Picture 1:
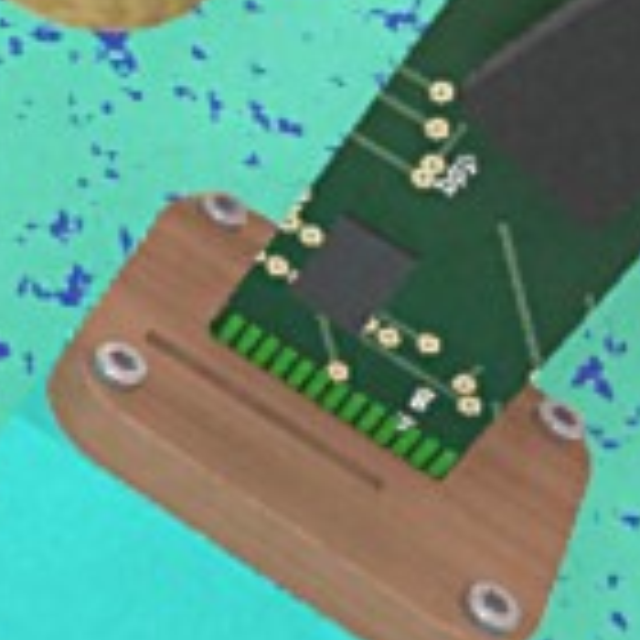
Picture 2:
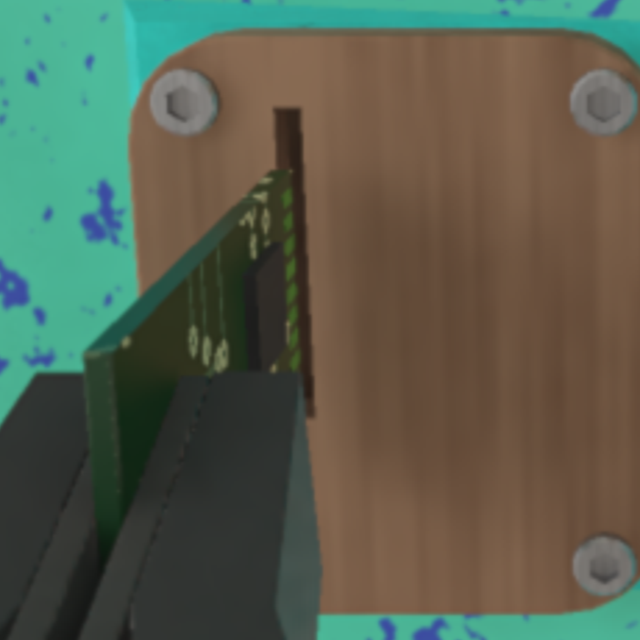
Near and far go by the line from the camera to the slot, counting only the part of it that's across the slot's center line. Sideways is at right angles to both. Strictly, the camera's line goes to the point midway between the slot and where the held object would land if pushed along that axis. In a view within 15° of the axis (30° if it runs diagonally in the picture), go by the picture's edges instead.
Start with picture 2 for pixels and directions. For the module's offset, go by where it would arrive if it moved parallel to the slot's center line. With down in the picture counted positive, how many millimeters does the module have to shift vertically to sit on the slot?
-4 mm
